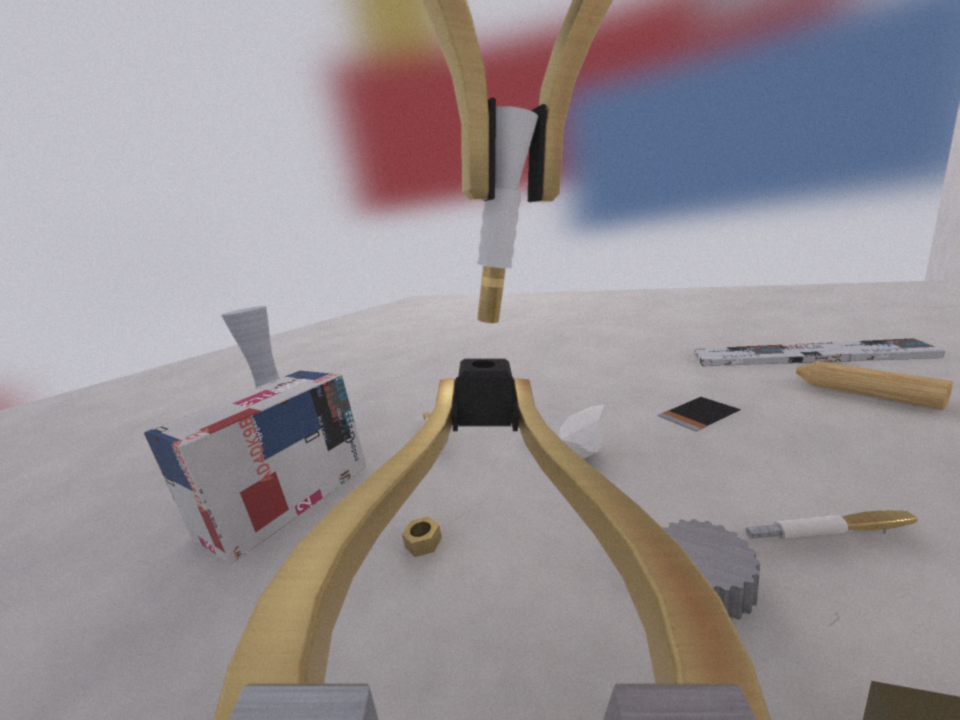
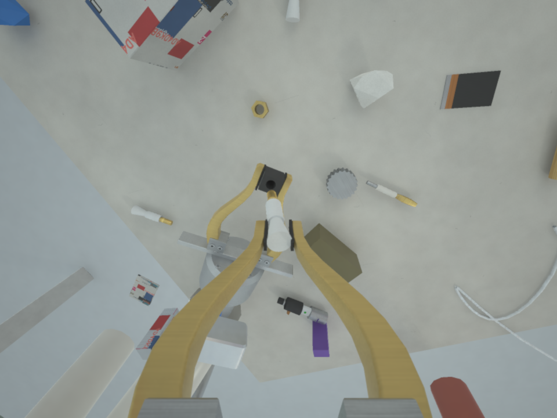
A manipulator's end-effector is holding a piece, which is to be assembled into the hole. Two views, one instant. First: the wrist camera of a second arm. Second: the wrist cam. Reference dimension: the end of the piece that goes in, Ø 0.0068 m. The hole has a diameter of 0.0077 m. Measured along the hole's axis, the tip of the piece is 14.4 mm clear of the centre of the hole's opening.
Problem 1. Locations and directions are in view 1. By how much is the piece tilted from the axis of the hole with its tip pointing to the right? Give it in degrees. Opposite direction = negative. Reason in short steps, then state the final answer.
Tip at [488, 320]
50 mm back along its center line: [509, 135]
If it were straight, that would be at [489, 134]
The difference has a component of 20.6 px to the right
At about 3.79 px/mm, that's 20.6 / 3.79 = 5.4 mm
Its rear end leans asin(5.4 / 50) = 6° that way, so its tip points to the left
Answer: -6

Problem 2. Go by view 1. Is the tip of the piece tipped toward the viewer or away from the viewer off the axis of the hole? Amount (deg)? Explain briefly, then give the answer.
Tip at [488, 320]
50 mm back along its center line: [509, 135]
If it were straight, that would be at [489, 134]
The difference has a component of 0.3 px toward the viewer
At about 0.89 px/mm, that's 0.3 / 0.89 = 0.3 mm
Its rear end leans asin(0.3 / 50) = 0° that way
Answer: 0 deg
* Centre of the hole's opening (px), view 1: [483, 364]
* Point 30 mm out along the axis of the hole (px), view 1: [483, 267]
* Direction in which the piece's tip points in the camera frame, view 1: [-0.11, 0.94, 0.32]
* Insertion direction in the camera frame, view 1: [0.00, 0.95, 0.31]
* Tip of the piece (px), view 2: [271, 194]
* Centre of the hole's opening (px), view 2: [270, 184]
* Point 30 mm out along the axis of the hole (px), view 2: [269, 201]
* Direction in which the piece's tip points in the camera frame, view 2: [-0.10, -0.50, 0.86]
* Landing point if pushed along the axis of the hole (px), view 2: [271, 186]
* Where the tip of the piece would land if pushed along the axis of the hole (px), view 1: [487, 365]

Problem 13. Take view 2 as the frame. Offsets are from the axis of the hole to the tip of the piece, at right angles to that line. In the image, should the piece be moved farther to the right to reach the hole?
No

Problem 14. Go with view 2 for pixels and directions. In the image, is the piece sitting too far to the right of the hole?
Yes
